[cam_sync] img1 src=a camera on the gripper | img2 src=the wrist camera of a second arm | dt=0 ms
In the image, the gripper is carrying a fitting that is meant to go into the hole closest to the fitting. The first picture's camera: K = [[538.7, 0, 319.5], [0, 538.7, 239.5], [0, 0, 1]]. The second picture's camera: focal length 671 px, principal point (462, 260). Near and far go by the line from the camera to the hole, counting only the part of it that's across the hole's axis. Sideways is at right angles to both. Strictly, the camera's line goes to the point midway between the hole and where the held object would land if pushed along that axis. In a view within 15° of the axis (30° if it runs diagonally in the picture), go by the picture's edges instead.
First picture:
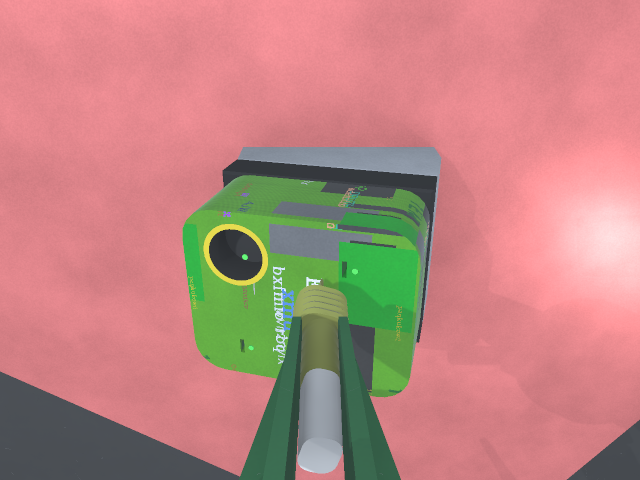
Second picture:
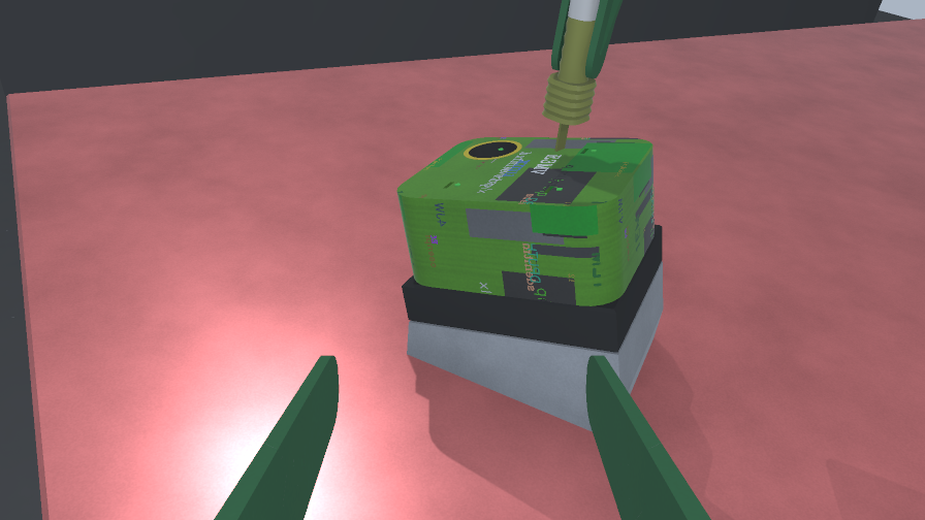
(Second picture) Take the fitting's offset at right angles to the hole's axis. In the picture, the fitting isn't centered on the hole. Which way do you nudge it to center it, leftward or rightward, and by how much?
Rightward, 9 mm

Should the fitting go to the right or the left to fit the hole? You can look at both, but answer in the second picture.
It should go to the right.

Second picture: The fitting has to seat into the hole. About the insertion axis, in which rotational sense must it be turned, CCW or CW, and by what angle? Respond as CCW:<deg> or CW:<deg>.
CCW:16

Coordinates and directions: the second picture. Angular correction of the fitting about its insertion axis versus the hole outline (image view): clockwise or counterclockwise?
counterclockwise

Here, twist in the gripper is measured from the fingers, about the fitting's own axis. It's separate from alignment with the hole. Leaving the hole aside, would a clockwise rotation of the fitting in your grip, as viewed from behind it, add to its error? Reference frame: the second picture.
Yes

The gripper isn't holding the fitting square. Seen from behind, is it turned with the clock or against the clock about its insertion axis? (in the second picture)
It's turned with the clock.

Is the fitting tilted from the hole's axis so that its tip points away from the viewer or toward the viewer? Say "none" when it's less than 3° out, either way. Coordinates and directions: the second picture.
Away

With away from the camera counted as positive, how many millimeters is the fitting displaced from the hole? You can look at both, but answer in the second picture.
-3 mm

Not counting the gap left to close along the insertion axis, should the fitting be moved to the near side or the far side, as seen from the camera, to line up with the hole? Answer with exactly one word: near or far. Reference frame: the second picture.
far

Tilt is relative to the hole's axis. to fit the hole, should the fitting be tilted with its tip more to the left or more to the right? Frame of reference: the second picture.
right

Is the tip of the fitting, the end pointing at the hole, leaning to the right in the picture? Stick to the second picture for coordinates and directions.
No
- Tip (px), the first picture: (319, 285)
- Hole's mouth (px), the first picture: (344, 269)
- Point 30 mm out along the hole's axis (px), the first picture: (320, 321)
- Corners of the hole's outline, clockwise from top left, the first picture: (342, 261), (346, 261), (346, 277), (341, 277)
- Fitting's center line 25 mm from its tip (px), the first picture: (319, 331)
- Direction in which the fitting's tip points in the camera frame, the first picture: [0.00, -0.45, 0.89]
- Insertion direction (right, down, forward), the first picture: [0.26, -0.43, 0.87]
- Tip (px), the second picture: (559, 149)
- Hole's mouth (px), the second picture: (584, 151)
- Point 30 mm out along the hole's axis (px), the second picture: (579, 70)
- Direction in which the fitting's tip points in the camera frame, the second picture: [-0.09, 0.83, 0.55]
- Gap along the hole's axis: 2 mm
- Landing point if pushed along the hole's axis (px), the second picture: (560, 156)
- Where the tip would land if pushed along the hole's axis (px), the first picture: (321, 281)

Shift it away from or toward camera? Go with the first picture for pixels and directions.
Toward
